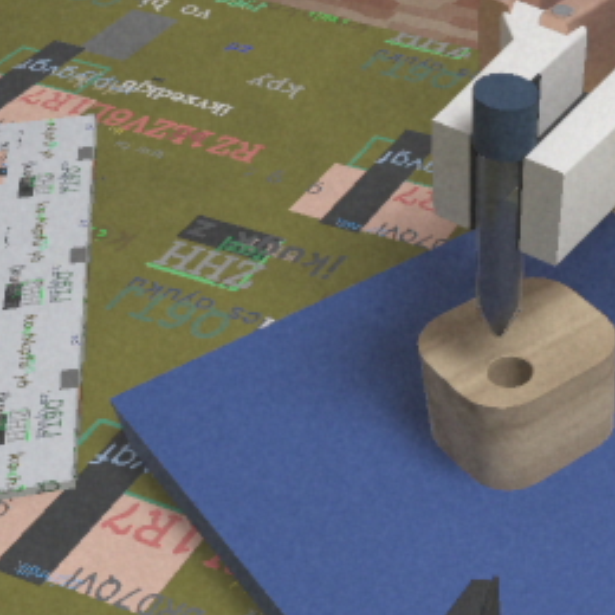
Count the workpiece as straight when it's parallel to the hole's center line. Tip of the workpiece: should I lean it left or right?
Right.
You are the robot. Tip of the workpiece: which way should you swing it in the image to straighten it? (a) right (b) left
a
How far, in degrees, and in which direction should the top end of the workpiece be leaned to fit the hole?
5° to the left
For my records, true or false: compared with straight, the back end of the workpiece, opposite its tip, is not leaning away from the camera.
True
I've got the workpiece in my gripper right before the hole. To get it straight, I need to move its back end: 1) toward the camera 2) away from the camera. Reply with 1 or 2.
2
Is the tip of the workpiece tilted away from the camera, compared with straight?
Yes
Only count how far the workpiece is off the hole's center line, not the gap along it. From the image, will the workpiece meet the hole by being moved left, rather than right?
No
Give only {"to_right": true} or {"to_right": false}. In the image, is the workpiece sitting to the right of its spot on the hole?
{"to_right": false}
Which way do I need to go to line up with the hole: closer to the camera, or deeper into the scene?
Closer to the camera.
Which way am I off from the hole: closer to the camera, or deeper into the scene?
Deeper into the scene.
